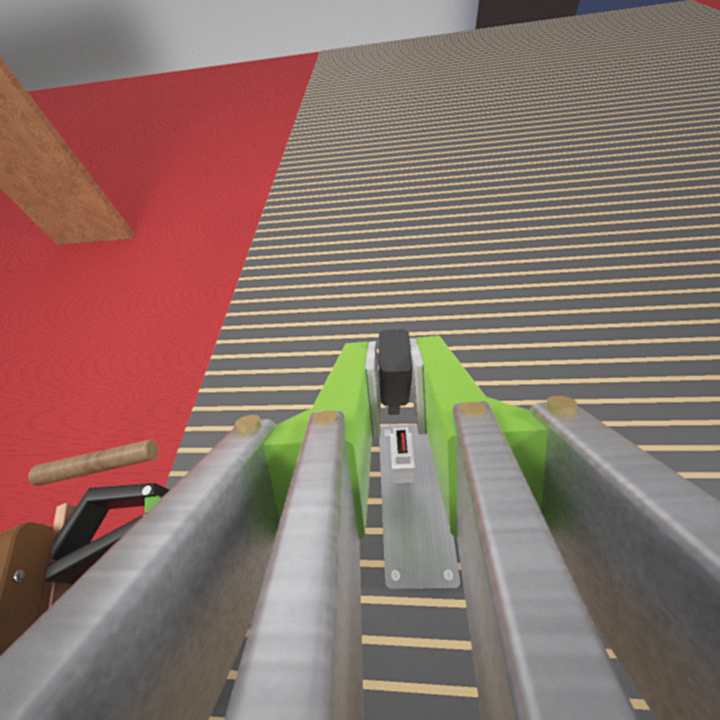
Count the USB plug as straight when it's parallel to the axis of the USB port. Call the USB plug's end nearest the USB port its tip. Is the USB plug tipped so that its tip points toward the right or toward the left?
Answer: Its tip points toward the left.

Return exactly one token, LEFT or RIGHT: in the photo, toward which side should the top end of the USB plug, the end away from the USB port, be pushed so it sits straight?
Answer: LEFT

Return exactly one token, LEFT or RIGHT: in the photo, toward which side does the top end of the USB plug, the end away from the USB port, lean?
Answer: RIGHT

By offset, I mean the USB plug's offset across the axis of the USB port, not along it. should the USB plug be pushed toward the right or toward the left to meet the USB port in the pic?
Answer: toward the right

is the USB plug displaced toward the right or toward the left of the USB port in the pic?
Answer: toward the left
